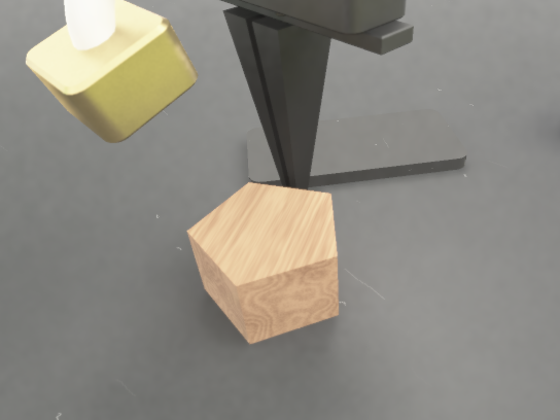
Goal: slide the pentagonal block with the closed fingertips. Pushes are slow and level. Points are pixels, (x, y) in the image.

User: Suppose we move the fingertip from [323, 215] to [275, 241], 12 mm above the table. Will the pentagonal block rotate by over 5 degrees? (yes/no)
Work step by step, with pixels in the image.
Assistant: In the image, it goes mostly left.
The center of mass is at [272, 257]. Projected to the push's height, it's at [274, 268].
The push's line passes above the center of mass.
Pushing left, above the center of mass, turns it counterclockwise.
Answer: yes
